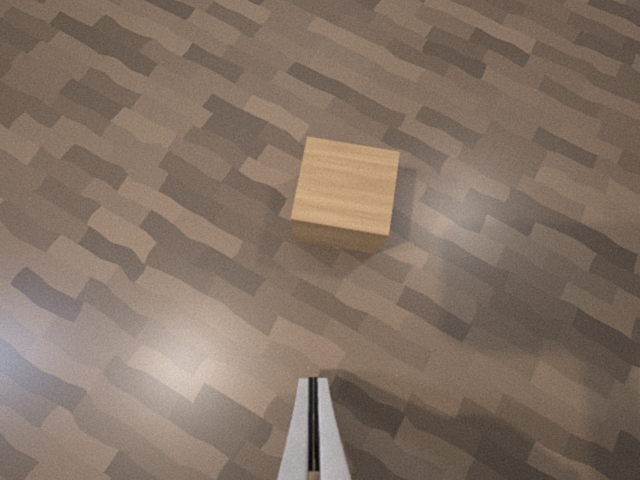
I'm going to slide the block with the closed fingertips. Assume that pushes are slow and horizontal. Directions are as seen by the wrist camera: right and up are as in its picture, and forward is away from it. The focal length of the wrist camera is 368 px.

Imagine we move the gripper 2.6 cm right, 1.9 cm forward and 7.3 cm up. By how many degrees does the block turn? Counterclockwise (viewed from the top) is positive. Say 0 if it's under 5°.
37

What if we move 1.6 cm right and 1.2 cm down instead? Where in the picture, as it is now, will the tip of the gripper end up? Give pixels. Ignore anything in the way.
(354, 419)

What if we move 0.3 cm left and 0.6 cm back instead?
(303, 395)
